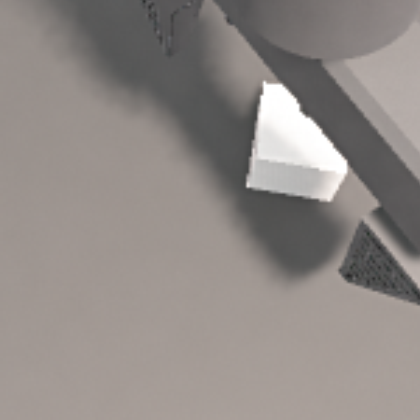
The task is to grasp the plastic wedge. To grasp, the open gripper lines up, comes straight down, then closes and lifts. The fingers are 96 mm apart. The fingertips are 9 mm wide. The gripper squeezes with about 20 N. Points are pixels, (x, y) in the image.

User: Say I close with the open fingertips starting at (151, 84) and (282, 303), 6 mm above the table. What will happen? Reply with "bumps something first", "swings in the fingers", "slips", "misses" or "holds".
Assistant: misses
